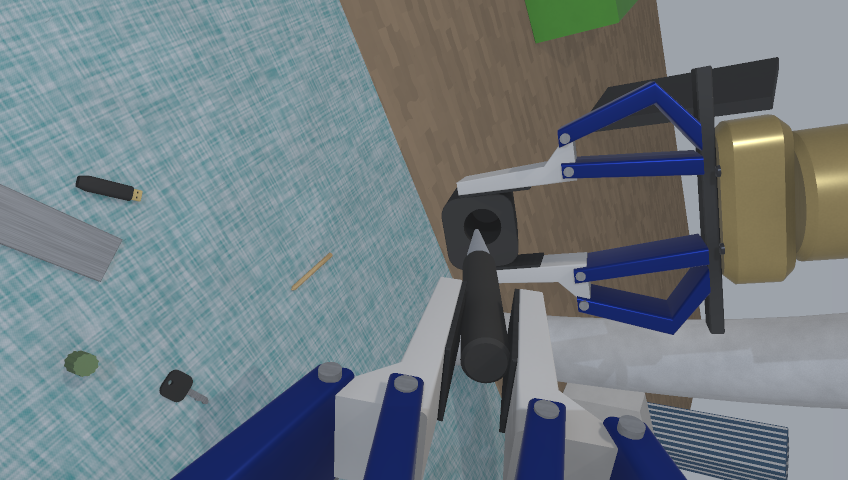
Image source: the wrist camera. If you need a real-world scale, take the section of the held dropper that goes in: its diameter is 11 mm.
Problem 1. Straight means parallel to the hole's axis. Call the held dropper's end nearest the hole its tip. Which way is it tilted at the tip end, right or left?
left
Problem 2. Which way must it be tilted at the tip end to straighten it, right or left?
right
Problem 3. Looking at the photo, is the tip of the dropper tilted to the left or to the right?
To the left.
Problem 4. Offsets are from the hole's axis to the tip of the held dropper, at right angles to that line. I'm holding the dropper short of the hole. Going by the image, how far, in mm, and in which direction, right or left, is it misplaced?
1.9 mm, left
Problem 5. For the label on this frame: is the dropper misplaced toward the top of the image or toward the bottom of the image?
Top
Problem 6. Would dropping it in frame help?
Yes
